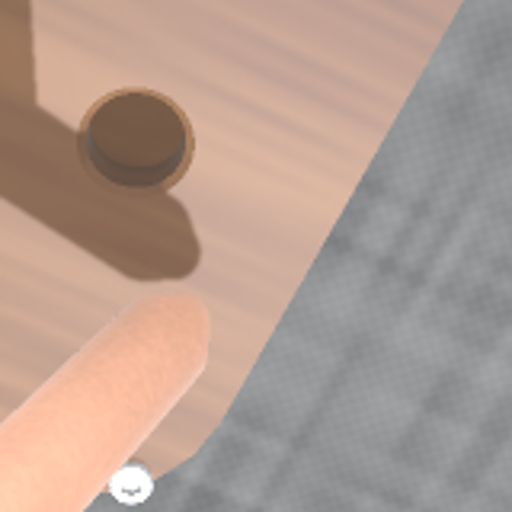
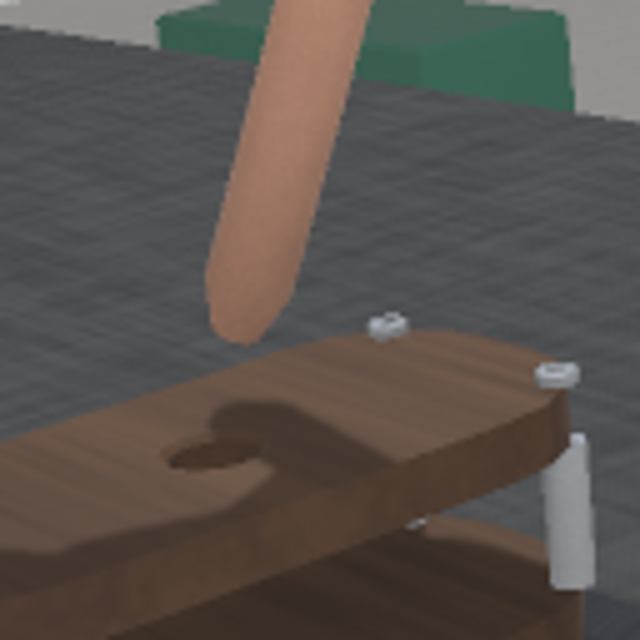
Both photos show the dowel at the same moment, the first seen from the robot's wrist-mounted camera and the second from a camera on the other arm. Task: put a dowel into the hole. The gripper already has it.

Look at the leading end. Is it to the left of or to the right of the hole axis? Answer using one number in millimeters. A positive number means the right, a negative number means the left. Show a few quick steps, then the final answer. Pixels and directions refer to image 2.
Leading end at [235, 331], hole at [214, 450]
Gap along the axis ≈ 7.6 mm
Pushed straight in, it lands at [244, 398]
Its miss has a component of 35.9 px to the right
Scale that way ≈ 9.46 px/mm
Offset = 35.9 / 9.46 = 3.8 mm
Answer: 3.8

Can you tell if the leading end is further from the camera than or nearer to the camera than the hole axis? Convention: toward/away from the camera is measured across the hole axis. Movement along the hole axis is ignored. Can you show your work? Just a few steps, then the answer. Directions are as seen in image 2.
Image 2: leading end at [235, 331], hole at [214, 450]
Image 1: leading end at [185, 316], hole at [135, 143]
Let g be the gap along the axis, d the offset away from image 2's camera, and s the offset to the right in image 2
s ≈ 3.8 mm
In image 2 it looks 12.3 mm out along the axis: 0.94 g + 0.33 d = 12.3
In image 1 it looks 6.7 mm across the axis (right is positive): 0.63 d - 0.78 s = 6.7
Solving: g = 7.7 mm, d = 15.3 mm
Answer: further

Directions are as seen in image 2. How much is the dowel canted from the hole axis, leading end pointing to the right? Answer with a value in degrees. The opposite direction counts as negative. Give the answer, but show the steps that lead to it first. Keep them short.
Leading end at [235, 331]
30 mm back along its center line: [303, 77]
If it were straight, that would be at [200, 56]
The difference has a component of 97.9 px to the right
At about 9.61 px/mm, that's 97.9 / 9.61 = 10.2 mm
Its rear end leans asin(10.2 / 30) = 20° that way, so its leading end points to the left
Answer: -20

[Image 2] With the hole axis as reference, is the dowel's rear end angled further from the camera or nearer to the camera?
nearer

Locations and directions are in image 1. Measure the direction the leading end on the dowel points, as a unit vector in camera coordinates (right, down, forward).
[0.40, -0.35, 0.85]

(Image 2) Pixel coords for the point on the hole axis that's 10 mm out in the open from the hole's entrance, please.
[202, 357]

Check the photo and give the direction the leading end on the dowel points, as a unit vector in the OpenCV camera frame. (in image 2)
[-0.17, 0.88, 0.45]

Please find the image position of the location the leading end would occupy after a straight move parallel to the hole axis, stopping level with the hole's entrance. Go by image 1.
[185, 282]
